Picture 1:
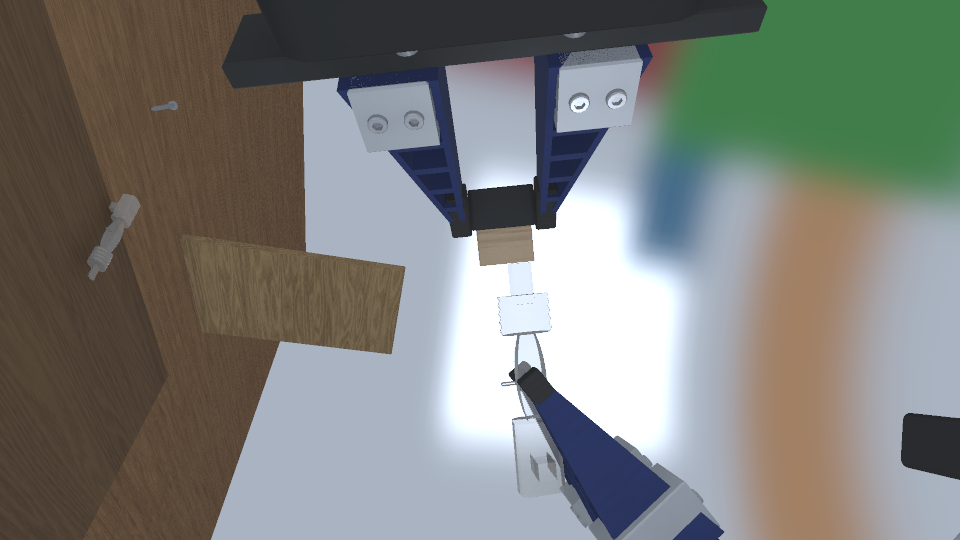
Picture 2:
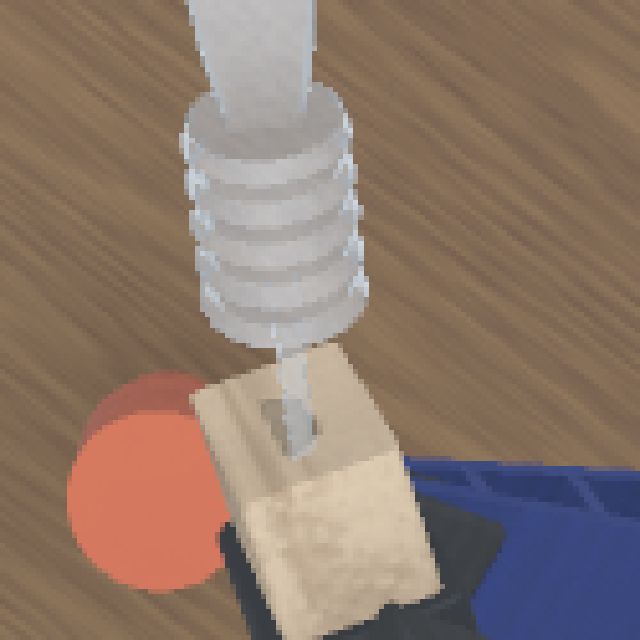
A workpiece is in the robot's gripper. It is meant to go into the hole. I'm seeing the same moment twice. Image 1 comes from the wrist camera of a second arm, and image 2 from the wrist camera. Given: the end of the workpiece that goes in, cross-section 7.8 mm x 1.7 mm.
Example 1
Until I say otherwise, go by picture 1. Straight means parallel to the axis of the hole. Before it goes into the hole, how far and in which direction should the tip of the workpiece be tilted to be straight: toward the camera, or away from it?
10° toward the camera
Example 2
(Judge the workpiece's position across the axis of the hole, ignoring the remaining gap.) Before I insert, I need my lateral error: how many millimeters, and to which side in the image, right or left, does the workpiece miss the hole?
4 mm, right
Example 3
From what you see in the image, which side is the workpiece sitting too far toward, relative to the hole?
The right
